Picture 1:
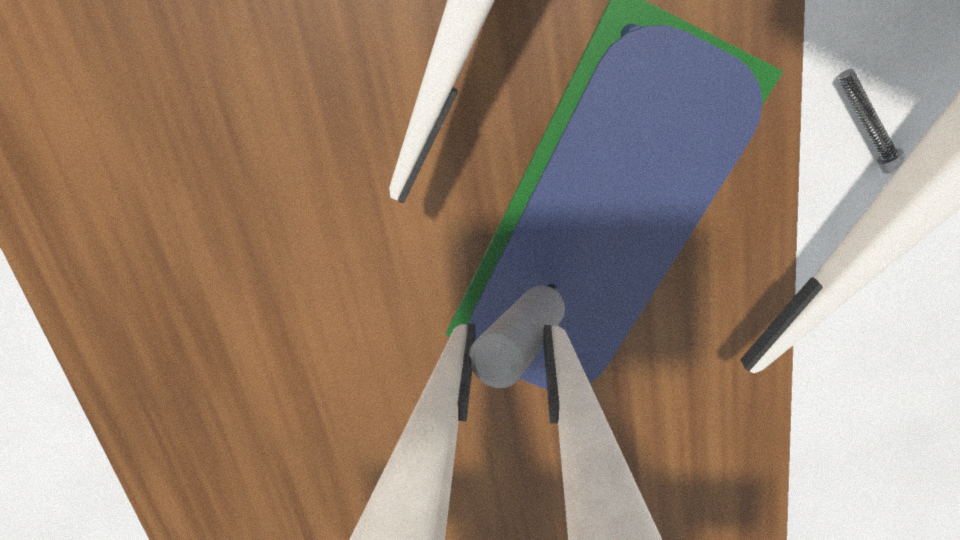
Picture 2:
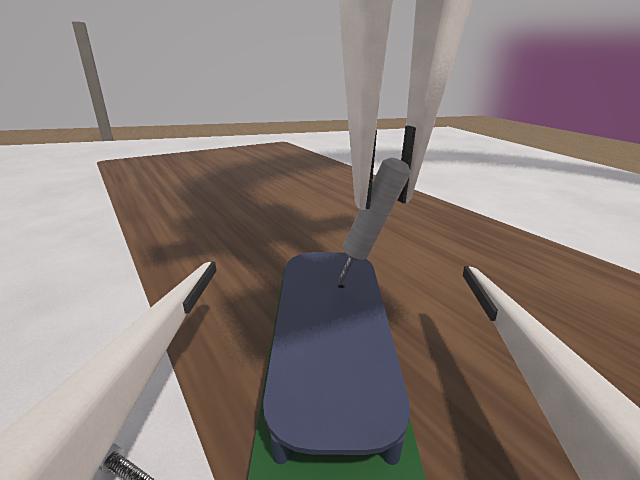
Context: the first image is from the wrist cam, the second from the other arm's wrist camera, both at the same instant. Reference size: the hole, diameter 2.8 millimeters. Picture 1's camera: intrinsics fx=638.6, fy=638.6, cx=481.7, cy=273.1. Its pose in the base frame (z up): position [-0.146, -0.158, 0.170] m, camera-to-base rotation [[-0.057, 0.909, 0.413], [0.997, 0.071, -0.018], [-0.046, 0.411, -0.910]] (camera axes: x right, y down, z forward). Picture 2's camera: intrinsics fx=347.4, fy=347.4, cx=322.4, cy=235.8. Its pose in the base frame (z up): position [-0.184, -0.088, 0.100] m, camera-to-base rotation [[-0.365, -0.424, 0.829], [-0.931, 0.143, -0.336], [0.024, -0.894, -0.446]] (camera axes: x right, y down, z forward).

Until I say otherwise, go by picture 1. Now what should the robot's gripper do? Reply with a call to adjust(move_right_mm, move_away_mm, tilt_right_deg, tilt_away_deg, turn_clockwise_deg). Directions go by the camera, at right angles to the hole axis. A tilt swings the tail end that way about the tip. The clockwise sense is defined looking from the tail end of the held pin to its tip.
adjust(-2.0, 0.4, 14, 13, 0)
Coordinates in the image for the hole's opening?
[551, 289]
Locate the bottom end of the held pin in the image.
[558, 289]
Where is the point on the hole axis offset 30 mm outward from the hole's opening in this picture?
[558, 346]
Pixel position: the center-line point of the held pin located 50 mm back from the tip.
[504, 351]
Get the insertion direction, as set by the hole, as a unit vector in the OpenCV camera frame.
[0.05, -0.41, 0.91]
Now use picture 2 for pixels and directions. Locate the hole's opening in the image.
[341, 285]
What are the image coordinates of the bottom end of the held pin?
[338, 285]
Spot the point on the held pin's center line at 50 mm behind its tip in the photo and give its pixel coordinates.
[390, 179]
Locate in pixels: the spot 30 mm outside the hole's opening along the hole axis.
[345, 221]
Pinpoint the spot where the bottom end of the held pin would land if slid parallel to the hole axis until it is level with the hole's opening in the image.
[338, 287]
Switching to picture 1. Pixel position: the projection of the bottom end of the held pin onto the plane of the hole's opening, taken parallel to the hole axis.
[558, 287]
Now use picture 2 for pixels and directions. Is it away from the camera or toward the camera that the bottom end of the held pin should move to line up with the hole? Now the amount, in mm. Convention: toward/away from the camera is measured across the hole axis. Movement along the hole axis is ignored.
Away, 2 mm
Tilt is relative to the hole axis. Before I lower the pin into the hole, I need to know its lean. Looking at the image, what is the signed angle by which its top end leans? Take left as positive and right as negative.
-19°
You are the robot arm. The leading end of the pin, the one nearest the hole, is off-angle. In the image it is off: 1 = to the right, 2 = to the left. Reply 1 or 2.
2
